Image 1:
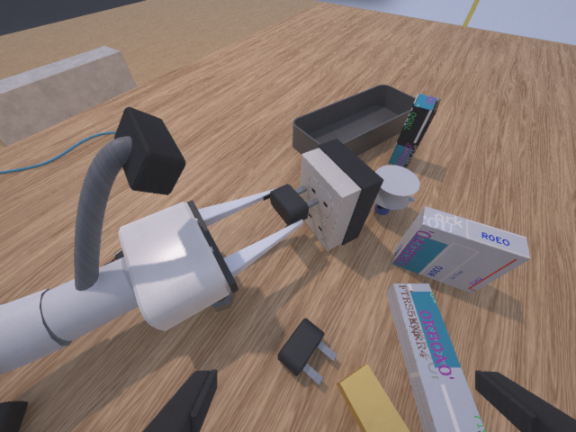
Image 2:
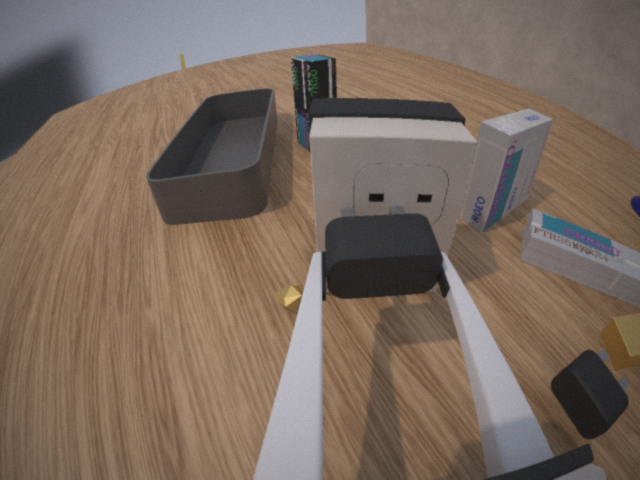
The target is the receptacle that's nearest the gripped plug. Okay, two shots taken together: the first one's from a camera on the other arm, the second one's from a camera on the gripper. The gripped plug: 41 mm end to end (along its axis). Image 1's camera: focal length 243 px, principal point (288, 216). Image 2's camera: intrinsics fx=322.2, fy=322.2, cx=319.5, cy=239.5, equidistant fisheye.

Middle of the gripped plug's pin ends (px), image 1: (311, 194)
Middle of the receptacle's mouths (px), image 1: (319, 197)
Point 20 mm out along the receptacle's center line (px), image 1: (303, 204)
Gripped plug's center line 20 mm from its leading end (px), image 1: (296, 201)
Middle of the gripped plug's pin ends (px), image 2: (371, 210)
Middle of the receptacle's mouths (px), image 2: (400, 197)
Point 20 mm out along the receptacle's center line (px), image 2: (408, 226)
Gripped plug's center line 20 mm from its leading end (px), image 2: (378, 239)
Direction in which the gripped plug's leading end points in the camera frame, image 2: [0.00, -0.66, 0.75]
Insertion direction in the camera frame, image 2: [0.05, -0.66, 0.75]
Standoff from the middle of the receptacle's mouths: 0.11 cm
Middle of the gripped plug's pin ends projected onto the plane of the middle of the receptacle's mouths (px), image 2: (371, 208)
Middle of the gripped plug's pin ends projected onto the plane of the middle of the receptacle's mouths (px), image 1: (312, 193)
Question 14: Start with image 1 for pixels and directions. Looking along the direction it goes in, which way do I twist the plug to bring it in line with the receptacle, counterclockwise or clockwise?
Twist it 1.8° clockwise.
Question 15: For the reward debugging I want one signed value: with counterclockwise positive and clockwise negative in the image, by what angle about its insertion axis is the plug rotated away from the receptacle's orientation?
1.8°
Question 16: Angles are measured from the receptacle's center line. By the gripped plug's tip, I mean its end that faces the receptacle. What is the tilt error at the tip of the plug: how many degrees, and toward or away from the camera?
1.7° away from the camera
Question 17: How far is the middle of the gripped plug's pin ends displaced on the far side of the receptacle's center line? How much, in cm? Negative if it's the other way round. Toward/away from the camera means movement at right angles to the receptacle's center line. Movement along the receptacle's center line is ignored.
1.23
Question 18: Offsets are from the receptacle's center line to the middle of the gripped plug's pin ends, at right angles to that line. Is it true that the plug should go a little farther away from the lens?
No
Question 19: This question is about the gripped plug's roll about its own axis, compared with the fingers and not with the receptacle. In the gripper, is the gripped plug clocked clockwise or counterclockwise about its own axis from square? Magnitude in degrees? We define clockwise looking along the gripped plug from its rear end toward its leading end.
4.1° counterclockwise
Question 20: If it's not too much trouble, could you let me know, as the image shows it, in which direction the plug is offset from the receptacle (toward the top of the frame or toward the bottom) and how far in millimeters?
Toward the top of the frame, 6.8 mm
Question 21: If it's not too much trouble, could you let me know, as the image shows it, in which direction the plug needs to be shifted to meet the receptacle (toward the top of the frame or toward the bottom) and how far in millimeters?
Toward the bottom of the frame, 6.8 mm
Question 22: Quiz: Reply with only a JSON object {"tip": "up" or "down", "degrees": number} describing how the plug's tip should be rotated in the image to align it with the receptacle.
{"tip": "down", "degrees": 2.4}
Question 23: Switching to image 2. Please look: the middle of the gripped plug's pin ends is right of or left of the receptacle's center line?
Left
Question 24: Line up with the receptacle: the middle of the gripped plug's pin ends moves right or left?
Right
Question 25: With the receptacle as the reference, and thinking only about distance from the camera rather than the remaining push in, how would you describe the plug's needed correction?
Closer to the camera
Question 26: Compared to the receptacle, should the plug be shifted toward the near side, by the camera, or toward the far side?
Toward the near side, 2.9 mm.
